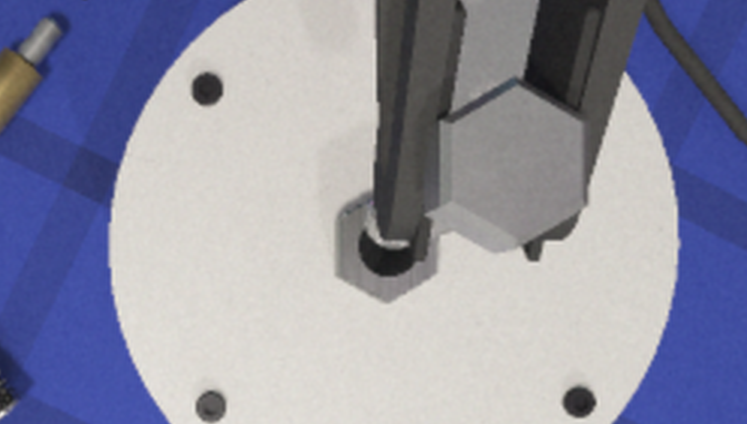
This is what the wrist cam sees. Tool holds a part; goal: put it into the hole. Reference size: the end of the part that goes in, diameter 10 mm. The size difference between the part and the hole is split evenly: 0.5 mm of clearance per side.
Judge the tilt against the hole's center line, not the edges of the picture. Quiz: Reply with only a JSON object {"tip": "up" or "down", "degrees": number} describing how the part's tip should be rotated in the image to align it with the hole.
{"tip": "up", "degrees": 2}
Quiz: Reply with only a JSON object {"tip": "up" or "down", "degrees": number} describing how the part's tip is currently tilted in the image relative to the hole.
{"tip": "down", "degrees": 2}
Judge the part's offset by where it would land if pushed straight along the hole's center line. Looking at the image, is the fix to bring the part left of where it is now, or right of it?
The fix is to bring it right.
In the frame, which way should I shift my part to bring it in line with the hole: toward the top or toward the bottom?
bottom
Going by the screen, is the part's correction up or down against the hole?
The correction is down on the screen.
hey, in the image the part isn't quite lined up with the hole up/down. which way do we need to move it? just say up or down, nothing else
down
